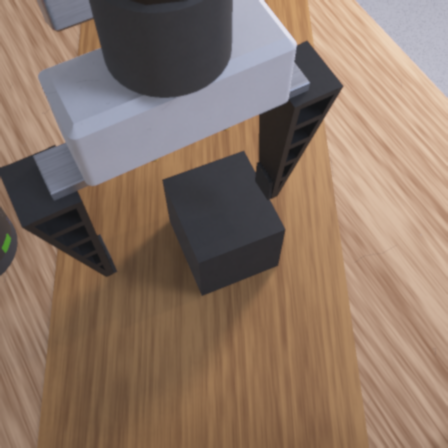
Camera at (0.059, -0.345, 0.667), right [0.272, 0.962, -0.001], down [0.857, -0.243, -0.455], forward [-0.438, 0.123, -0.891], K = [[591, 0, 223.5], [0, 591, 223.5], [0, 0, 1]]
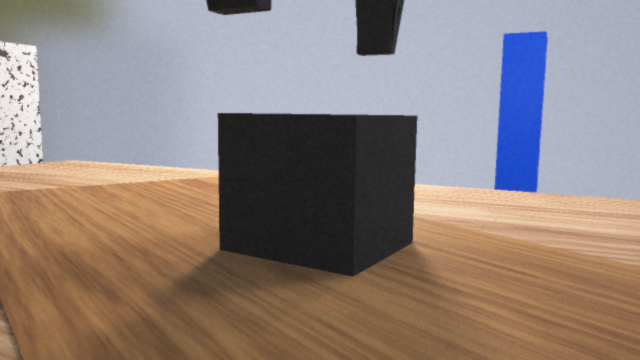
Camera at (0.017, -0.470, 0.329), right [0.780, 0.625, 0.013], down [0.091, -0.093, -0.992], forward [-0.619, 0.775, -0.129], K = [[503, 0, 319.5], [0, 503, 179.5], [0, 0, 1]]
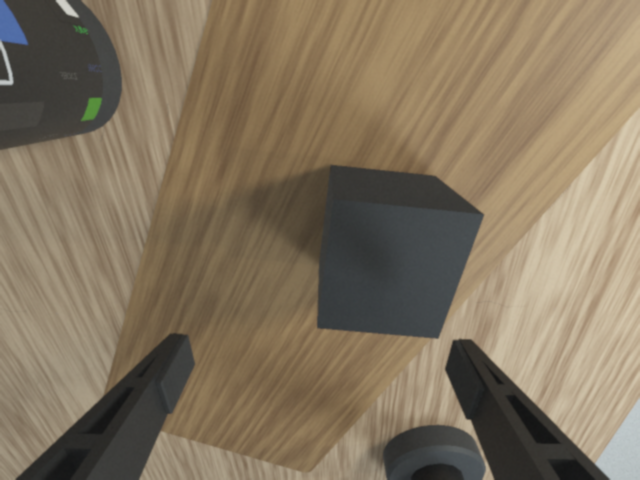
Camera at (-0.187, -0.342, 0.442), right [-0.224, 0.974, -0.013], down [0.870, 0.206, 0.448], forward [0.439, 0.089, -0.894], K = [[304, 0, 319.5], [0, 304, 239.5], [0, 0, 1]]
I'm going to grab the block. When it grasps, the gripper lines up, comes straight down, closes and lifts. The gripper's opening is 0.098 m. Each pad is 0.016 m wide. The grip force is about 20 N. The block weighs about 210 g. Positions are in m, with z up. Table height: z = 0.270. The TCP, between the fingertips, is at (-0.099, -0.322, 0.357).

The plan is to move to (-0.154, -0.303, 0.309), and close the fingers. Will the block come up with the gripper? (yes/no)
yes

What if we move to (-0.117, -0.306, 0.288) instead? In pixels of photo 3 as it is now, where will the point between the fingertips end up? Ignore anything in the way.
(357, 240)

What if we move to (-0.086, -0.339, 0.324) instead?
(282, 313)

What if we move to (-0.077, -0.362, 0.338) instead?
(225, 339)

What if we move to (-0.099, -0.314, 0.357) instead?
(340, 355)
